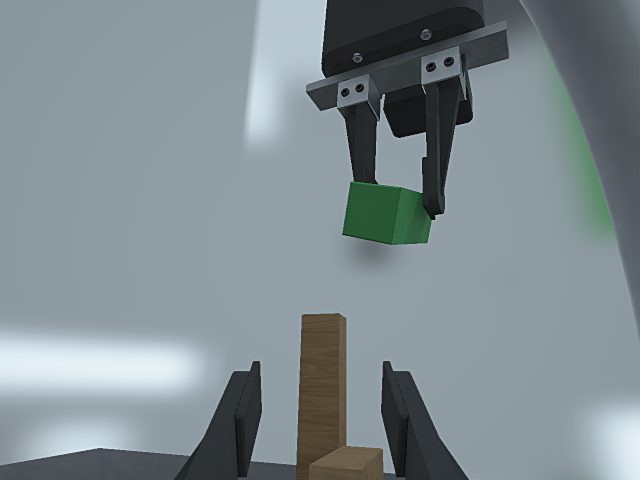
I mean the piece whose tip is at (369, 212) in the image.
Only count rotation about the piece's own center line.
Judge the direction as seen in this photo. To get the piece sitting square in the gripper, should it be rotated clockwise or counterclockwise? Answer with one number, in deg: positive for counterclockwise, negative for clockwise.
16

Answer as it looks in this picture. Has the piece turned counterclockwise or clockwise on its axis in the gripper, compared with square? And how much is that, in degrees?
clockwise, 16°

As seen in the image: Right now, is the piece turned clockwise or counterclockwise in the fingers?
clockwise
